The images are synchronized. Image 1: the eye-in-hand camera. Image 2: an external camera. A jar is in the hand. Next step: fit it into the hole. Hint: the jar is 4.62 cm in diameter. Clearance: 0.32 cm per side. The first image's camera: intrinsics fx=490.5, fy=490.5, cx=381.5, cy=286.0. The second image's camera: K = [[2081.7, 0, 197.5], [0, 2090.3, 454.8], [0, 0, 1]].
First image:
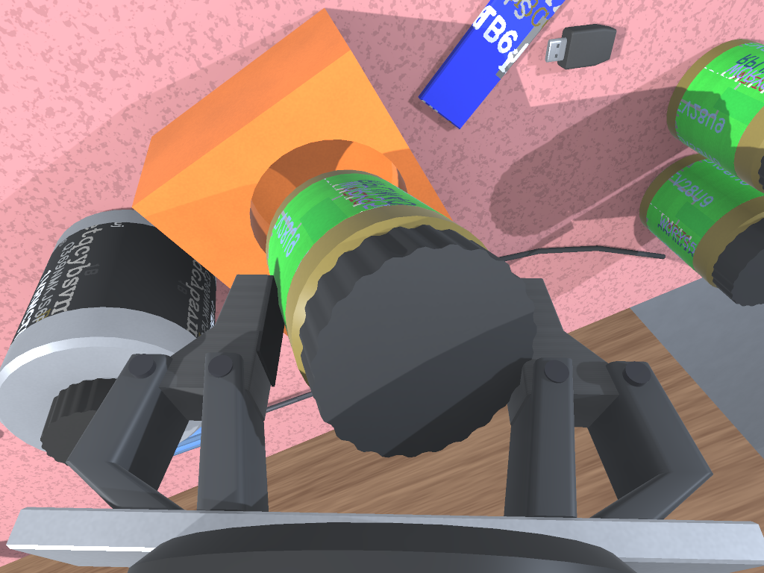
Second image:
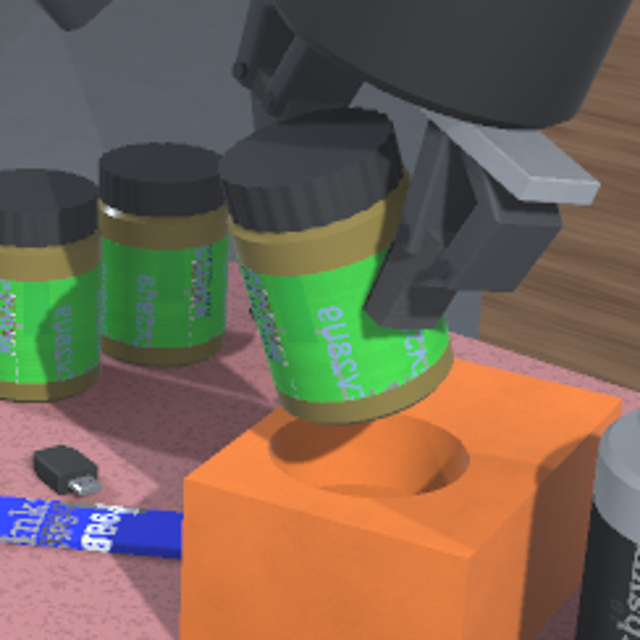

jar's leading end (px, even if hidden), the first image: (344, 246)
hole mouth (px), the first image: (331, 215)
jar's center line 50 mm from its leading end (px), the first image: (400, 320)
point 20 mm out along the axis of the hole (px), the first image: (341, 250)
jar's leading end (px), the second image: (367, 381)
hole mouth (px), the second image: (368, 452)
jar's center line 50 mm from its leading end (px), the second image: (320, 206)
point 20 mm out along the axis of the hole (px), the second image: (373, 381)
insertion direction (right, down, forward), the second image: [-0.03, 0.90, 0.44]
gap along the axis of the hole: 20.0 mm
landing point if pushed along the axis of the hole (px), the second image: (362, 452)
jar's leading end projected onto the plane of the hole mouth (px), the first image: (333, 211)

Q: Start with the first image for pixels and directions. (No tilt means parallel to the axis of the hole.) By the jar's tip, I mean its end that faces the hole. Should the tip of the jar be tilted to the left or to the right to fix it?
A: The tip should be tilted to the right.

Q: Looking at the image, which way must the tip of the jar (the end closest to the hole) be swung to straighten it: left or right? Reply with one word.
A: right

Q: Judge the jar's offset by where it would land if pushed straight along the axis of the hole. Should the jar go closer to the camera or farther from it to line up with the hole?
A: Farther

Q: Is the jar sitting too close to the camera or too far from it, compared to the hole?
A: Too close

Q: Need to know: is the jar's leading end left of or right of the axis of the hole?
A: right

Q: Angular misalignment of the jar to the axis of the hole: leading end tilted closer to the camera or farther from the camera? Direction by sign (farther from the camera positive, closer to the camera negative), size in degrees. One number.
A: 15.7

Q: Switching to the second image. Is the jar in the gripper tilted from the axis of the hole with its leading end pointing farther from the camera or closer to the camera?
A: farther

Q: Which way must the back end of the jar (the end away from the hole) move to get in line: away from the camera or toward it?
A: Away from the camera

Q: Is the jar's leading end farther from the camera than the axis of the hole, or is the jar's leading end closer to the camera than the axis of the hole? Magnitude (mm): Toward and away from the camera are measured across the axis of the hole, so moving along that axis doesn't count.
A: closer, 0.3 mm
